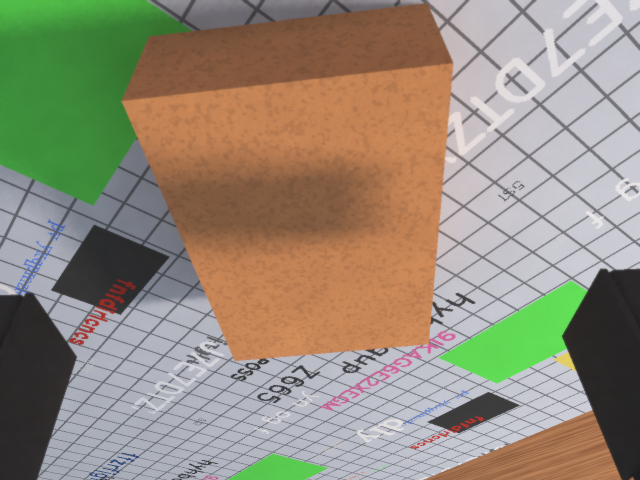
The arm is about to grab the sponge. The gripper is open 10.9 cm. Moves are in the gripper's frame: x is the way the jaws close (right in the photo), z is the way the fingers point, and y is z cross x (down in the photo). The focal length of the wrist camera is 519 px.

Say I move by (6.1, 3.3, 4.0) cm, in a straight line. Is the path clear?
No.
